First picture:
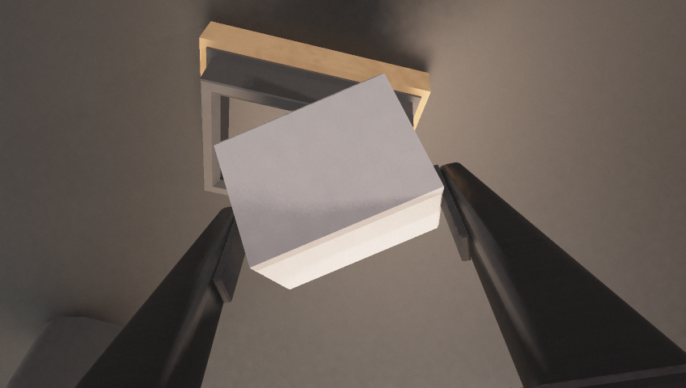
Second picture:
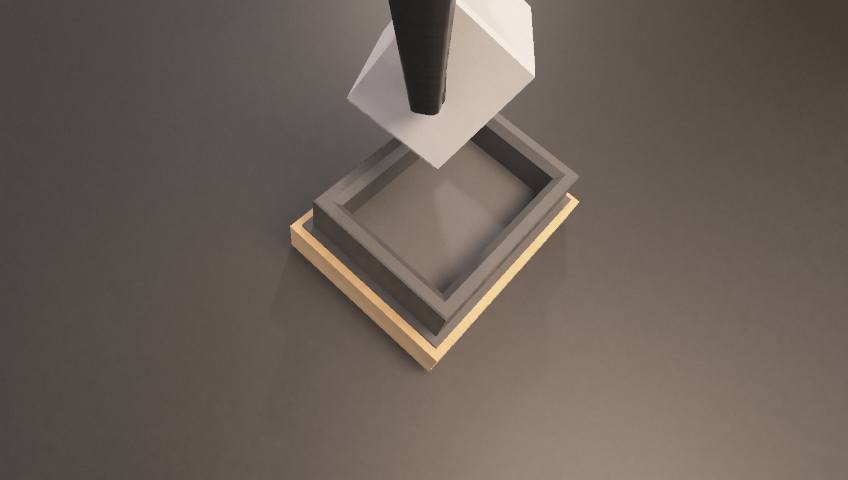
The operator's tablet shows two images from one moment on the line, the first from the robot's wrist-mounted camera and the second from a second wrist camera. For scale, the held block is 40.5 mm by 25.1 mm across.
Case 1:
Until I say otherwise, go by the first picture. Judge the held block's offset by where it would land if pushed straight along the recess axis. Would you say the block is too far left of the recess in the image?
No
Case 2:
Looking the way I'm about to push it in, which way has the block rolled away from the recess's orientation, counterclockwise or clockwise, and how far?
Counterclockwise, 25°.
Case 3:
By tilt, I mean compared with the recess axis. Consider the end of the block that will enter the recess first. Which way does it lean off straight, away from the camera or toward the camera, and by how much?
Toward the camera, 14°
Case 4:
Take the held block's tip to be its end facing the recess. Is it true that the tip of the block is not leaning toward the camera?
No
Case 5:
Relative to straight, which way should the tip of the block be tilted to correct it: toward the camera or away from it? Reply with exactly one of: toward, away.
away
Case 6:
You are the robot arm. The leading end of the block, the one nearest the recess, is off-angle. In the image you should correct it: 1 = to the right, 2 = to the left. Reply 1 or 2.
1
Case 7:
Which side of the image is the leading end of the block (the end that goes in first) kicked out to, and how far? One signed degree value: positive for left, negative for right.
29°
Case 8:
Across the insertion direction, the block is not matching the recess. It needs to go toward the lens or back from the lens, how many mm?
Back from the lens, 22 mm.
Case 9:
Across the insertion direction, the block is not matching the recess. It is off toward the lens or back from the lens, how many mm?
Toward the lens, 22 mm.
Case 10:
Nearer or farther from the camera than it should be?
nearer
